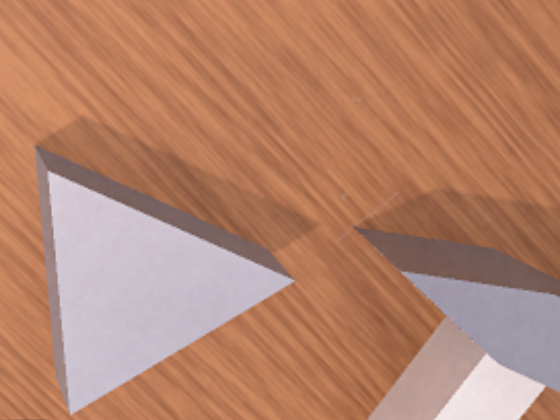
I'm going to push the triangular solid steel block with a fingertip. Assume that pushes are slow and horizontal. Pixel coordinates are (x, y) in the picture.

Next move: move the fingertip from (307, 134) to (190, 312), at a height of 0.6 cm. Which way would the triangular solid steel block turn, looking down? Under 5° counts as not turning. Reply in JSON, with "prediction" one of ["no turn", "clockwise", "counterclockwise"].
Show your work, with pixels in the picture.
In the picture, it goes mostly down.
The center of mass is at (128, 275). Projected to the push's height, it's at (125, 270).
The push's line passes right of the center of mass.
Pushing down, right of the center of mass, turns it clockwise.
Answer: {"prediction": "clockwise"}
